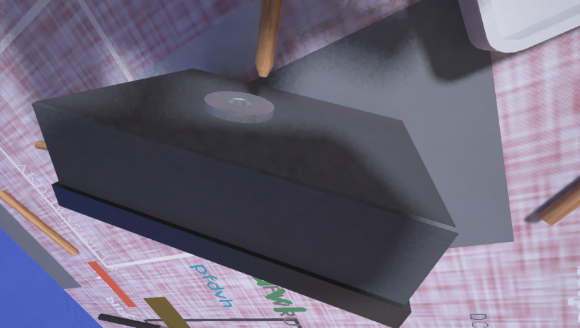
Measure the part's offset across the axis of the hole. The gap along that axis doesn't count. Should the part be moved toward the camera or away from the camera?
toward the camera
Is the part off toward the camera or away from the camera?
away from the camera
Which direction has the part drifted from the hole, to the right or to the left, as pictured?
It has drifted to the right.
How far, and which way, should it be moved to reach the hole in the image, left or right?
5 mm left
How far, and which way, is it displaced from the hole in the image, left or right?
5 mm right
